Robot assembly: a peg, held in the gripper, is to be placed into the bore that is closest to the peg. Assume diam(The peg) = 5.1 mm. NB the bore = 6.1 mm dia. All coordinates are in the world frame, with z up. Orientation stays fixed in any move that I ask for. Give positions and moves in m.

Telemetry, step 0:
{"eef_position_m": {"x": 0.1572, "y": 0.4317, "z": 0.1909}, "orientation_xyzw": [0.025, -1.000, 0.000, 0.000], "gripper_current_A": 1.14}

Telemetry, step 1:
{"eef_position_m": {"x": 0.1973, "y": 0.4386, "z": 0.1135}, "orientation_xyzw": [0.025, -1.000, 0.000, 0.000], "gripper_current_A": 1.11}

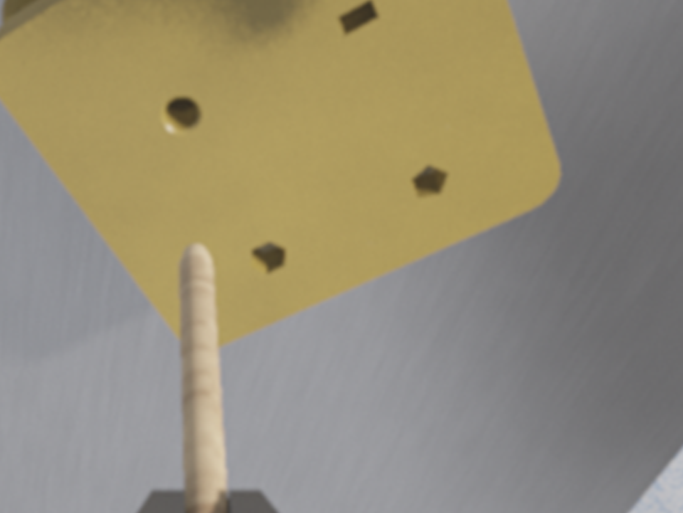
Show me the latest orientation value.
[0.025, -1.000, 0.000, 0.000]
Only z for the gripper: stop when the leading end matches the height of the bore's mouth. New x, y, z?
{"x": 0.1973, "y": 0.4386, "z": 0.0791}
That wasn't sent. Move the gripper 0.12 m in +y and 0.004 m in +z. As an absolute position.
{"x": 0.1973, "y": 0.5586, "z": 0.1175}
